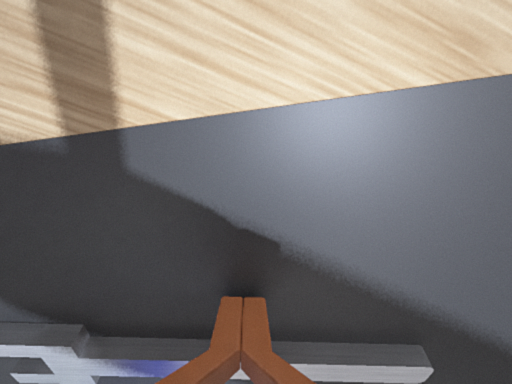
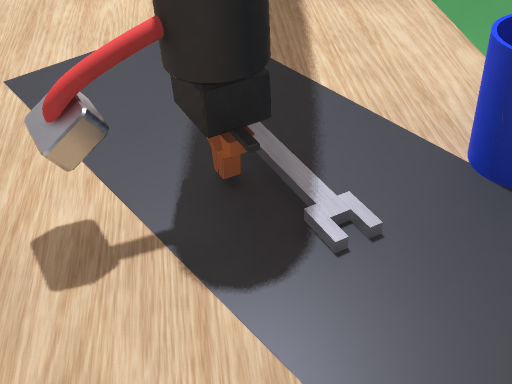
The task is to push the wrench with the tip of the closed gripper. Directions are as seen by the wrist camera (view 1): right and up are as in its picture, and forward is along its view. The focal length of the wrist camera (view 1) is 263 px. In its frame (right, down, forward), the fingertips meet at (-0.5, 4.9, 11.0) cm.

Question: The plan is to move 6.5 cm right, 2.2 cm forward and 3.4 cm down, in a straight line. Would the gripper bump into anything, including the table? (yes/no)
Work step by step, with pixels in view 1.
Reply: Path of the gripper's tip: (243, 308) to (376, 358)
Height above the table: 0.4 cm to 0.4 cm
After 5.2 cm, a finger hits the wrench at (317, 364).
Answer: yes

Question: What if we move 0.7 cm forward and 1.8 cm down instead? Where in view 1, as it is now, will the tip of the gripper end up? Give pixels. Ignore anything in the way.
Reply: (244, 343)

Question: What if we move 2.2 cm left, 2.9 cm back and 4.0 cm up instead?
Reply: (166, 220)
